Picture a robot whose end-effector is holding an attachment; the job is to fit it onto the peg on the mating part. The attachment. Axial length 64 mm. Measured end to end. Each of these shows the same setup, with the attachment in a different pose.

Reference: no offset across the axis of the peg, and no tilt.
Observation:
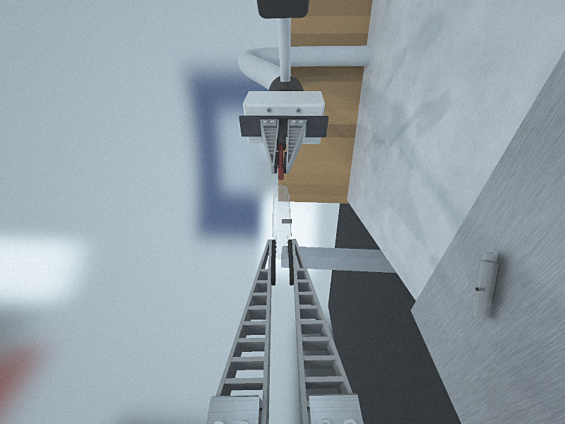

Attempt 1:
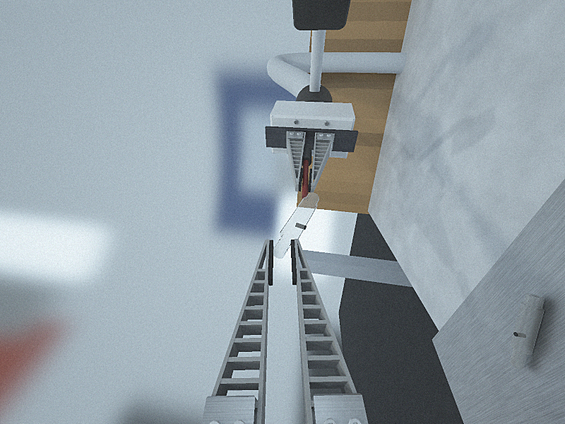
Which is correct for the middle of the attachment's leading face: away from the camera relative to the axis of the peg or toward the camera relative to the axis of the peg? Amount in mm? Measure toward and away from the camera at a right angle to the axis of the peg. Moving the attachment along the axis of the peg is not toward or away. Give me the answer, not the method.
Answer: 2 mm toward
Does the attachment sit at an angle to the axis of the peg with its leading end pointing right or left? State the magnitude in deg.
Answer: 20° right
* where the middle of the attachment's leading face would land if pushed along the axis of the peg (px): x=313, y=195

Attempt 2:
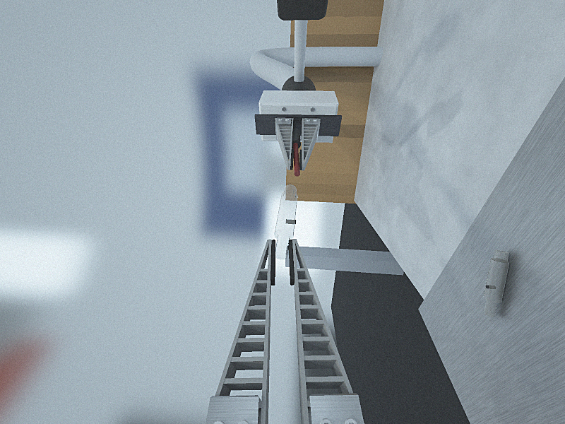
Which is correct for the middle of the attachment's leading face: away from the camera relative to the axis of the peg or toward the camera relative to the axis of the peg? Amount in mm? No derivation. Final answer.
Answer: 3 mm toward
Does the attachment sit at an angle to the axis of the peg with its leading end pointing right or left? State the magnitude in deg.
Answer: 6° right
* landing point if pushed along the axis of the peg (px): x=290, y=172

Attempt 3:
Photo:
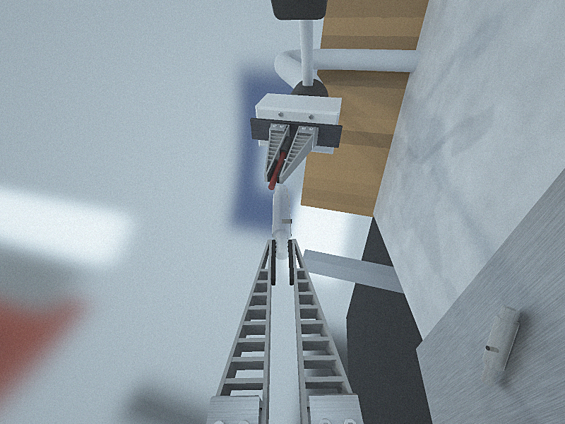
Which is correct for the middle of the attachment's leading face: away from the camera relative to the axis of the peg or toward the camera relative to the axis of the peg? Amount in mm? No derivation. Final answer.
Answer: 3 mm toward
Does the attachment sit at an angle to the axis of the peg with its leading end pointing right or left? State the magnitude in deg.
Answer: 11° left
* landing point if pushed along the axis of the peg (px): x=281, y=188

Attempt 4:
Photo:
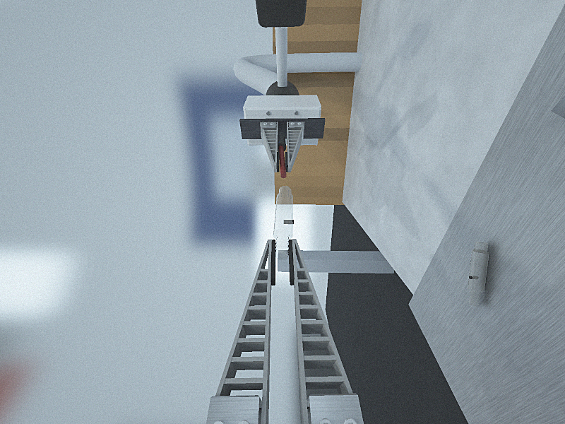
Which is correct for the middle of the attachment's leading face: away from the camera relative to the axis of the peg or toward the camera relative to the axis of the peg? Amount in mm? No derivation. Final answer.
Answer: 3 mm toward
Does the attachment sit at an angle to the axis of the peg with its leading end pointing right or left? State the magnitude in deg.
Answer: 5° right
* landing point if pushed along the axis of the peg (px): x=283, y=173

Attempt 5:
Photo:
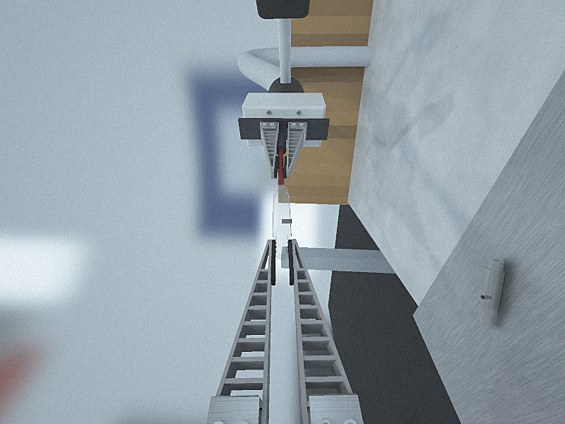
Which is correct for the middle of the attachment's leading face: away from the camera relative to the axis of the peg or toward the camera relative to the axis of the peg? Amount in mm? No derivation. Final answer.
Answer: 0 mm
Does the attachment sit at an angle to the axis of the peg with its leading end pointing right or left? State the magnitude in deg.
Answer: 0°
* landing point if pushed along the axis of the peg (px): x=281, y=183

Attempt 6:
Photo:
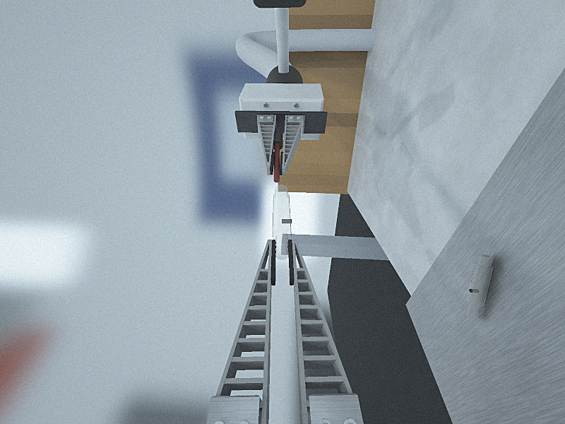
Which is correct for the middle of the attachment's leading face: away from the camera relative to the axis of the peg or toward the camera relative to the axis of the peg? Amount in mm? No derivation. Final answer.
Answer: 0 mm
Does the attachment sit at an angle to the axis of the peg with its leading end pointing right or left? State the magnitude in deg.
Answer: 0°
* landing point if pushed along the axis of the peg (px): x=281, y=180

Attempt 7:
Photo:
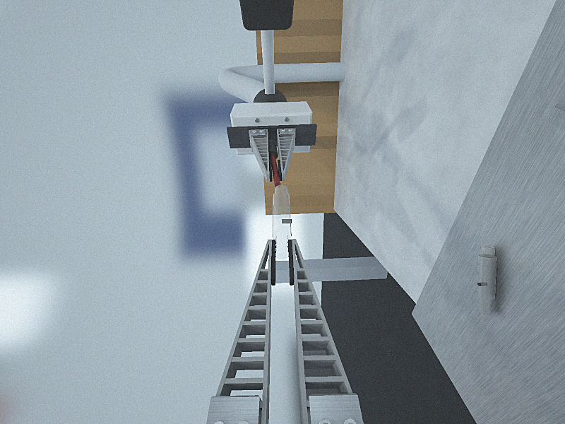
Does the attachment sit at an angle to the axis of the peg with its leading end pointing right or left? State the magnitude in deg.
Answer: 6° right
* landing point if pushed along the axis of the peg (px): x=280, y=184
